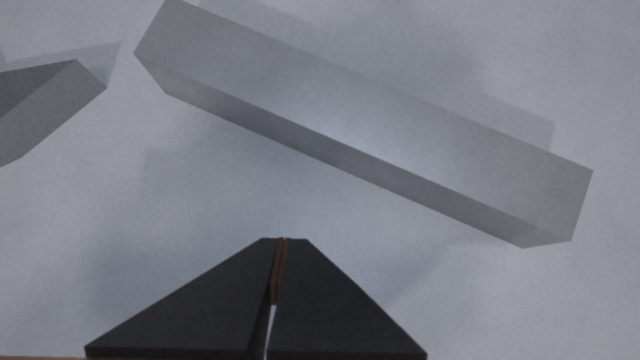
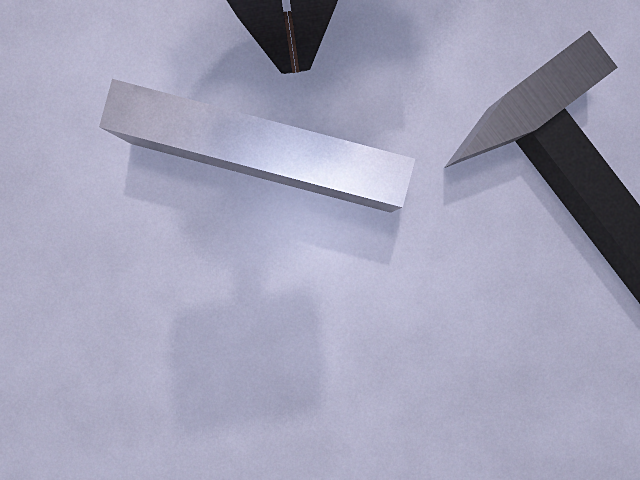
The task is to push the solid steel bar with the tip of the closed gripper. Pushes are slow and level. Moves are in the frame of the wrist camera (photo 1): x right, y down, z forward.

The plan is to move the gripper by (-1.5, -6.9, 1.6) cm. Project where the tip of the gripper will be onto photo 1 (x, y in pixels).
(245, 42)

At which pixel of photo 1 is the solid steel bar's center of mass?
(352, 127)

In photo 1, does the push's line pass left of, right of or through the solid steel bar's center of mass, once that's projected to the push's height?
Left of it

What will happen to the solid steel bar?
It slides, and turns clockwise by about 20° (seen from above).
